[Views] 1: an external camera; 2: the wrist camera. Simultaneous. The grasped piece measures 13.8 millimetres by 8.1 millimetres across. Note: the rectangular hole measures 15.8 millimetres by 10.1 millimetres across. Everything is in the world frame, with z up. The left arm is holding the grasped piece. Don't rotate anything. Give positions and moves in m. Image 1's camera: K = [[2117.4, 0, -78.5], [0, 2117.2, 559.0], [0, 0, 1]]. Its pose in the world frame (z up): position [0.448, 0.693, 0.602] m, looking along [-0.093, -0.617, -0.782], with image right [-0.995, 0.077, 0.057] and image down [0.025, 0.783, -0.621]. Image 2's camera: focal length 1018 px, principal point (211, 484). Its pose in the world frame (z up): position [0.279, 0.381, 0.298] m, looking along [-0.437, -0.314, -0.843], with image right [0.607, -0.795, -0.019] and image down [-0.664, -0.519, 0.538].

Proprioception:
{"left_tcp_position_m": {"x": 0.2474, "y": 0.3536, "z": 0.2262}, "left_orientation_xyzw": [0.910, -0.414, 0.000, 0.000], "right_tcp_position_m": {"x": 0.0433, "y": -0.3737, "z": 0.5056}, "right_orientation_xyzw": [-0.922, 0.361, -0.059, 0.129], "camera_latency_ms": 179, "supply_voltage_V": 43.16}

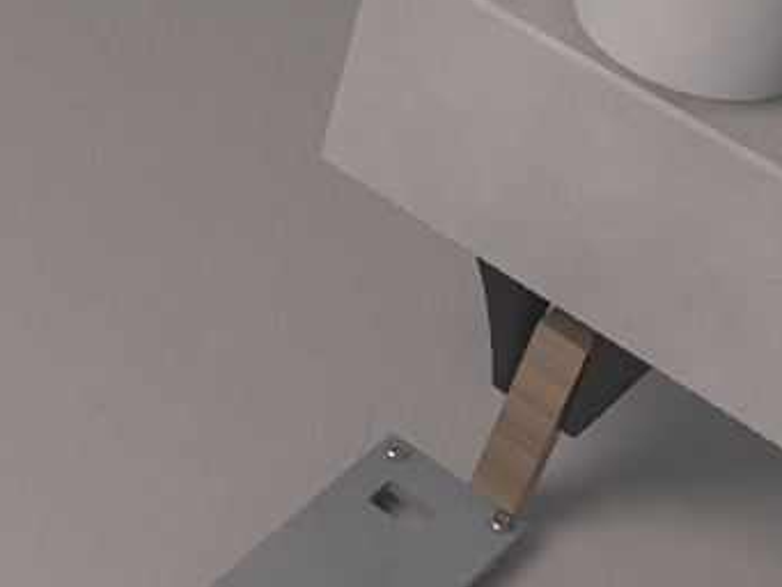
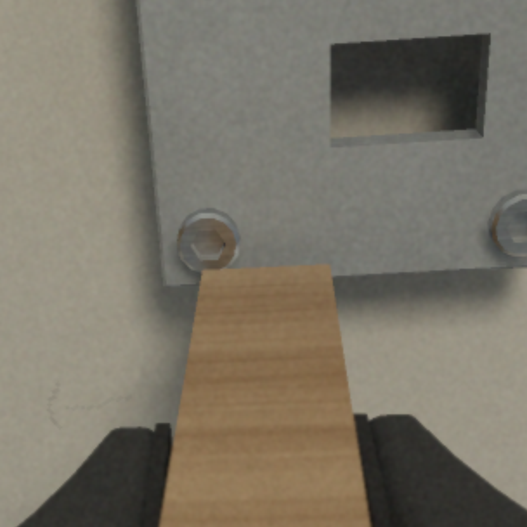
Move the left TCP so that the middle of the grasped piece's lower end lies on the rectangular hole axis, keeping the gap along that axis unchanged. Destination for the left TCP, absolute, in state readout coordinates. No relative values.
{"x": 0.2729, "y": 0.3558, "z": 0.2262}
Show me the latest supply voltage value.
43.16 V
